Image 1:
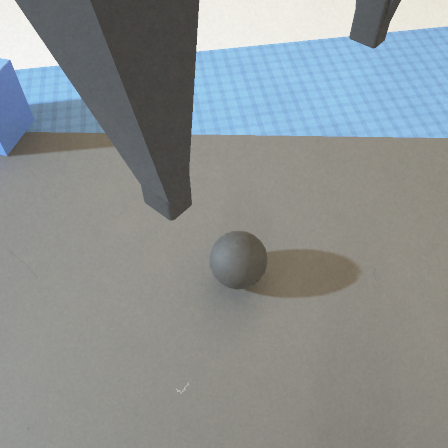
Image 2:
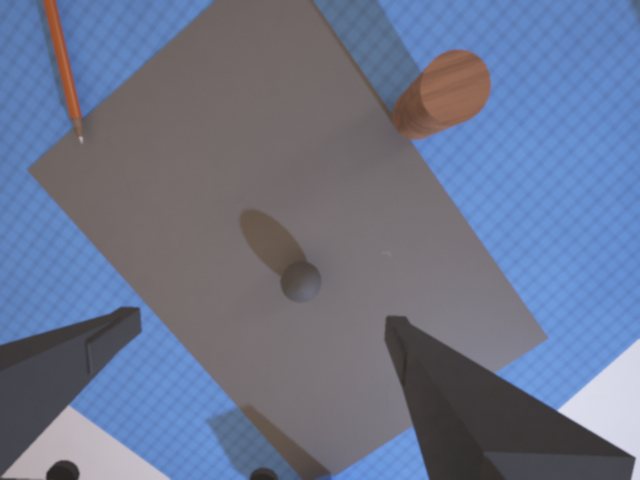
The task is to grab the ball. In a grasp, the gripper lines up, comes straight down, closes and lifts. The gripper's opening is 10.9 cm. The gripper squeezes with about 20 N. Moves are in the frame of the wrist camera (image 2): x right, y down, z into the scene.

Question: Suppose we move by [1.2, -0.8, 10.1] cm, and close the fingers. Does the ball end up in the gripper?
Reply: Yes.

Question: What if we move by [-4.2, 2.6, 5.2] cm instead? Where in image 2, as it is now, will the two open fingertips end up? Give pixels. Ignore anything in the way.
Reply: [117, 343] and [297, 349]

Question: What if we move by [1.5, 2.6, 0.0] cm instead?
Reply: [174, 377] and [417, 386]
